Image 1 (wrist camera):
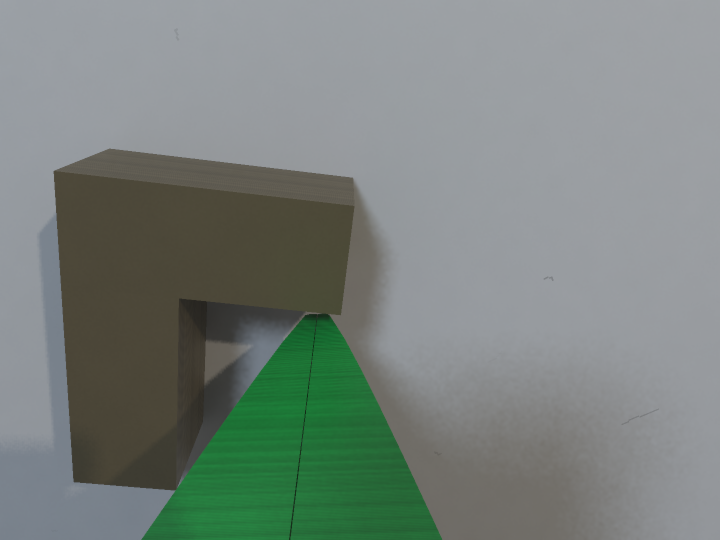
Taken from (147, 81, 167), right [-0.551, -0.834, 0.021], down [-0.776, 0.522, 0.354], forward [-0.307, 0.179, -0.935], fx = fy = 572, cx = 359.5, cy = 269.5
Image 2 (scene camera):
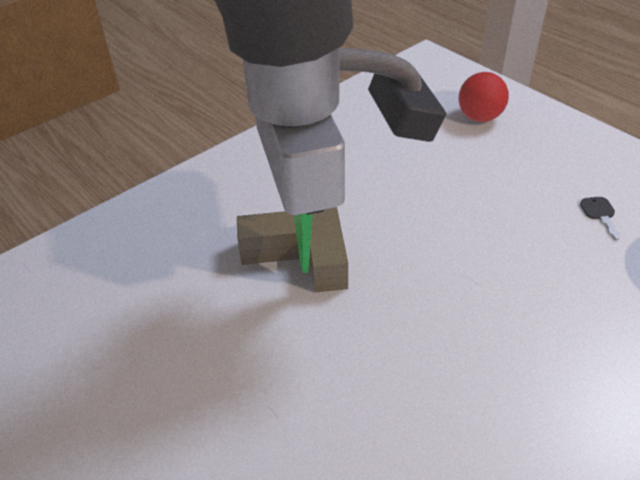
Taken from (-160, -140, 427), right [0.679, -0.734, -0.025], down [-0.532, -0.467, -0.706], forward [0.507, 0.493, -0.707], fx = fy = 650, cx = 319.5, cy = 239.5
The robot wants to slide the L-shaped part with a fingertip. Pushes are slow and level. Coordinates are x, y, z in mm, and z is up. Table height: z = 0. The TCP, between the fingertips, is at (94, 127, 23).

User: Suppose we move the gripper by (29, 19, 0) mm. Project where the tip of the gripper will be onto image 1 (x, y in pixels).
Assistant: (198, 273)

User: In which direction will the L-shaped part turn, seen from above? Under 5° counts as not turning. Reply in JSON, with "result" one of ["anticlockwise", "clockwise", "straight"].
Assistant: {"result": "anticlockwise"}

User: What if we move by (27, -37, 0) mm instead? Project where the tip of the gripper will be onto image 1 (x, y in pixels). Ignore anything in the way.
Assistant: (377, 164)

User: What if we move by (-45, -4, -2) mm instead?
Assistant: (414, 418)

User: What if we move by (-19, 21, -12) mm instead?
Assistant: (299, 381)

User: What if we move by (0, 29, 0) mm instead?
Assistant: (236, 369)
